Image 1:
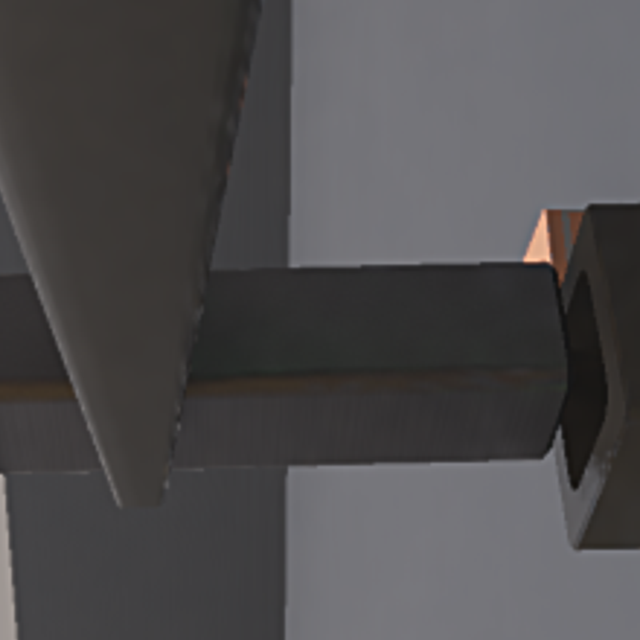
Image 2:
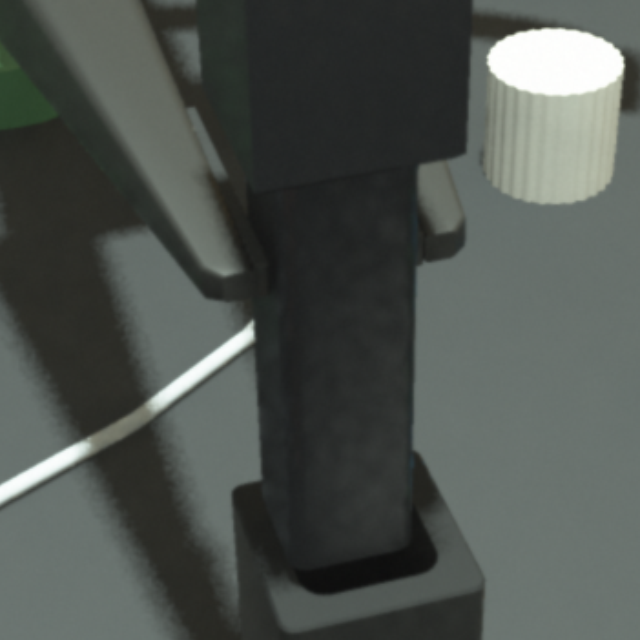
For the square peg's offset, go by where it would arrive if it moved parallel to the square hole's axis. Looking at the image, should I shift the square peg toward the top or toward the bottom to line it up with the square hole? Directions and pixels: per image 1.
Shift it toward the bottom of the image.
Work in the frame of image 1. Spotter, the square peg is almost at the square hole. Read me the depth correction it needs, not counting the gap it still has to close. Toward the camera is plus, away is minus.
+0.8 mm
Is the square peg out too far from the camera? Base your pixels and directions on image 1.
Yes
